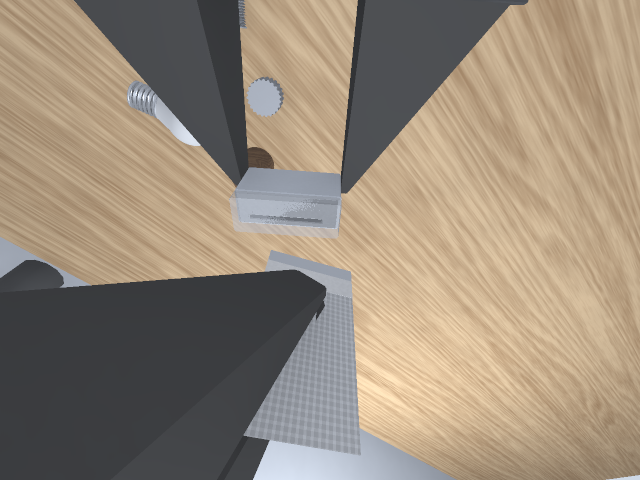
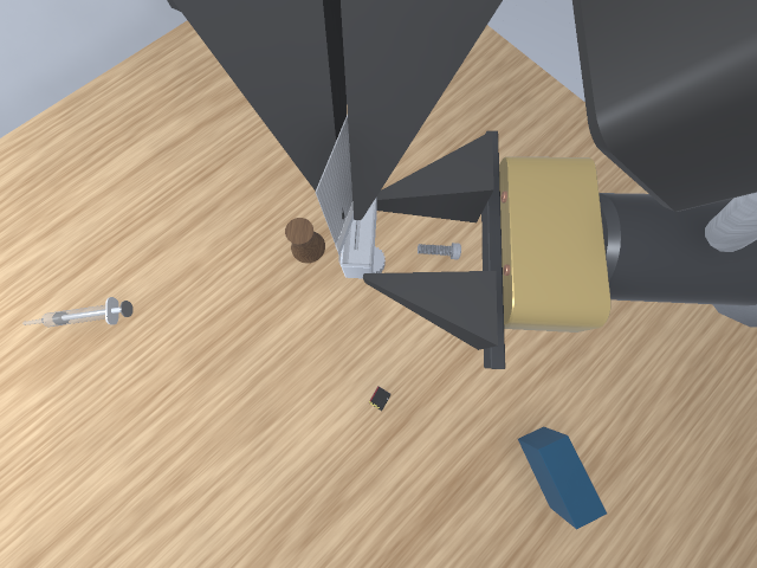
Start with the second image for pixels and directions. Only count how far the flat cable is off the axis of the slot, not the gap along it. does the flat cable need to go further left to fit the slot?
no
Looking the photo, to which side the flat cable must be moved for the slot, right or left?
Right
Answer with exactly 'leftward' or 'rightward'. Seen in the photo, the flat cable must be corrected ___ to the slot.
rightward
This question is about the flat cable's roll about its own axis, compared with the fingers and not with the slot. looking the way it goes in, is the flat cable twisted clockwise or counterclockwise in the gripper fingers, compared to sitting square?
clockwise
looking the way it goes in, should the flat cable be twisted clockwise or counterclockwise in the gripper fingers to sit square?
counterclockwise
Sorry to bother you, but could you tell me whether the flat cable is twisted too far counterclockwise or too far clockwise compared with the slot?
Clockwise
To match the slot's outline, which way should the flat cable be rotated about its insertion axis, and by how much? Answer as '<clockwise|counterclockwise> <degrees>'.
counterclockwise 15
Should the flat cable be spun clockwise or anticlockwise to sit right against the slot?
anticlockwise
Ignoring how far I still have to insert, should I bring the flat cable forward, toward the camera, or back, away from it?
I should bring it back.
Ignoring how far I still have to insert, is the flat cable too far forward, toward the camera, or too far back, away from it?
It's too far forward.
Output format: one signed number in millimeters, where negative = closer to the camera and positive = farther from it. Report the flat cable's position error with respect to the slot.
-10
